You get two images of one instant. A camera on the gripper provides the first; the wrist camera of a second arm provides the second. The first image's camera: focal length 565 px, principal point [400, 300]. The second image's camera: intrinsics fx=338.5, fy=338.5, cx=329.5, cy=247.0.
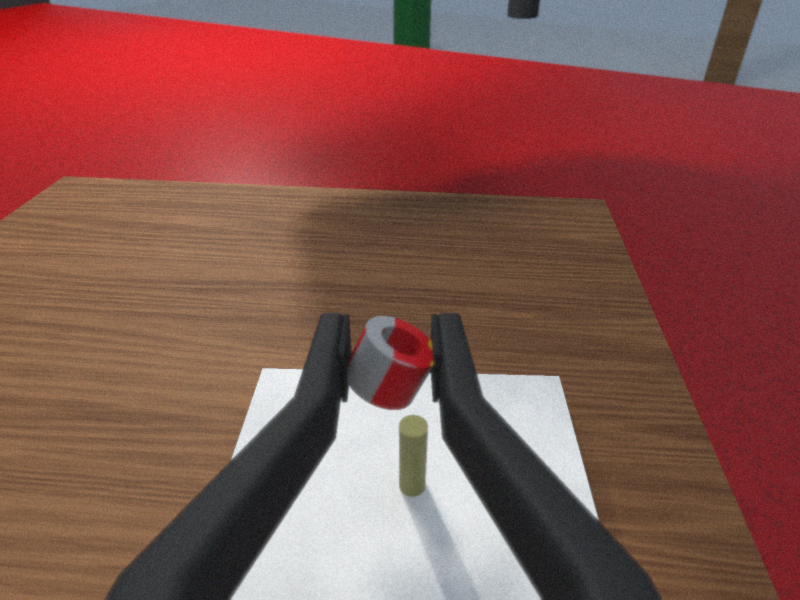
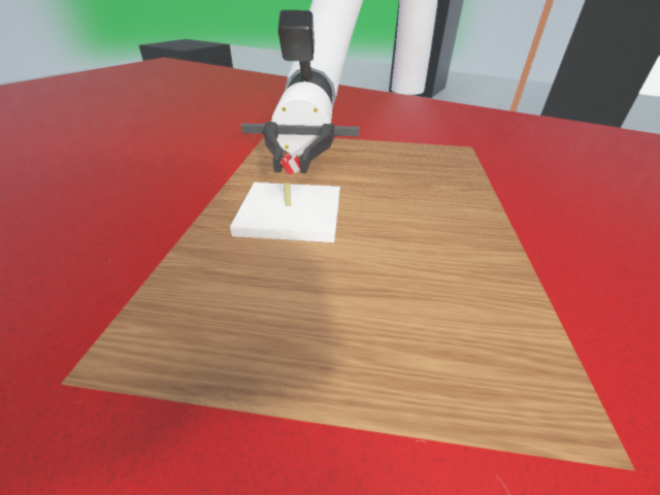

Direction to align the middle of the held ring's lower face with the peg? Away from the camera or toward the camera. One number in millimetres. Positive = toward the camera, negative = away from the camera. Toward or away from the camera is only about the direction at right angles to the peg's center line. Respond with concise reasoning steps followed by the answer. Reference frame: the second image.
The second image: bottom at [294, 169], peg at [286, 184]
The first image: bottom at [378, 383], peg at [413, 425]
Let g be the gap along the axis, d the offset away from the second image's camera, and s the offset to the right in the second image
s ≈ 8.0 mm
In the second image it looks 14.2 mm out along the axis: 0.89 g + 0.46 d - 0.01 s = 14.2
In the first image it looks 8.9 mm out along the axis: 0.67 g - 0.73 d - 0.14 s = 8.9
Solving: g = 15.7 mm, d = 0.7 mm
Final answer: 0.7

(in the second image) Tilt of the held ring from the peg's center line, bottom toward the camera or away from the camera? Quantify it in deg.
away, 2°

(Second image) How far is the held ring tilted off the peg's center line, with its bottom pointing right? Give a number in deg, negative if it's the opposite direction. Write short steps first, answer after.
Bottom at [294, 169]
10 mm back along its center line: [289, 160]
If it were straight, that would be at [293, 159]
The difference has a component of 4.6 px left
At about 1.09 px/mm, that's 4.6 / 1.09 = 4.2 mm
Its tail end leans asin(4.2 / 10) = 25° that way, so its bottom points right
Final answer: 25
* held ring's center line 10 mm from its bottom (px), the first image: [397, 348]
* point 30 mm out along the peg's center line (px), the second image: [284, 155]
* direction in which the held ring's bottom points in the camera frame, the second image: [0.41, 0.66, 0.63]
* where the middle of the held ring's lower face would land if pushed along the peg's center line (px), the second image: [295, 184]
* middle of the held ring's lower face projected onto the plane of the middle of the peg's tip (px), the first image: [380, 431]
